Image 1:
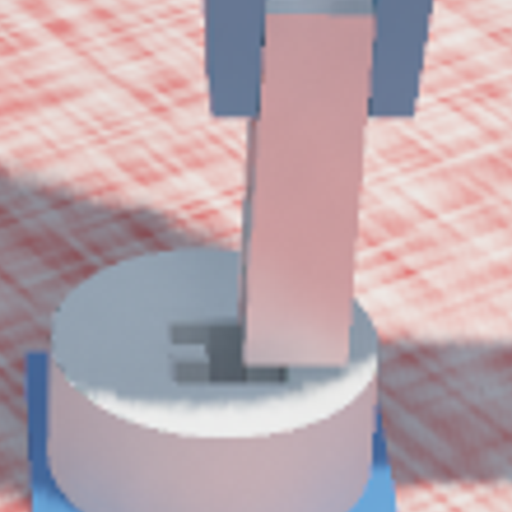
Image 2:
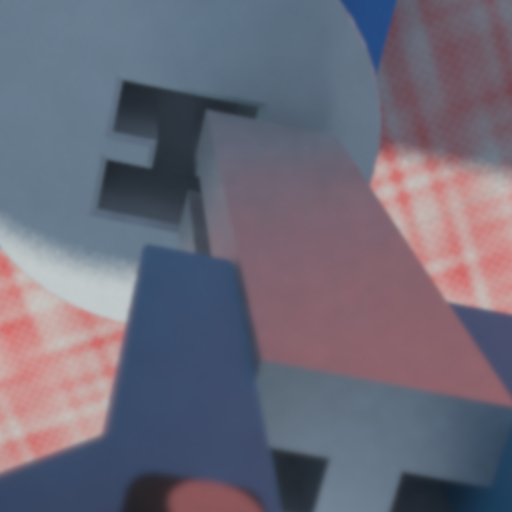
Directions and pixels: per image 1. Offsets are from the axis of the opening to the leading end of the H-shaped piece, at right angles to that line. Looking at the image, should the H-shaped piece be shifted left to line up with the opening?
Yes
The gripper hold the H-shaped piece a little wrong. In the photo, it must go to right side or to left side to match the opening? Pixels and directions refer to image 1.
Left side
